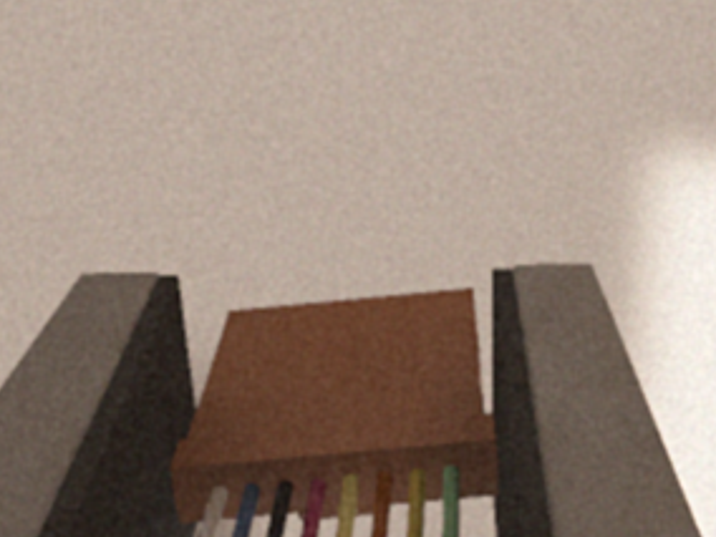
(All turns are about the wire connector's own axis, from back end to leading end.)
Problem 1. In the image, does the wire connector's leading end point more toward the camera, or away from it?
away
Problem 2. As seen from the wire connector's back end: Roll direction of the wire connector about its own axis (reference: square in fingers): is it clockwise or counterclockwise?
counterclockwise
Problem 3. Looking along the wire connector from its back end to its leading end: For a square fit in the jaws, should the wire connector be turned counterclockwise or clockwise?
clockwise
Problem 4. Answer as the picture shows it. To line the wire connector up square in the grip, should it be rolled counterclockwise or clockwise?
clockwise
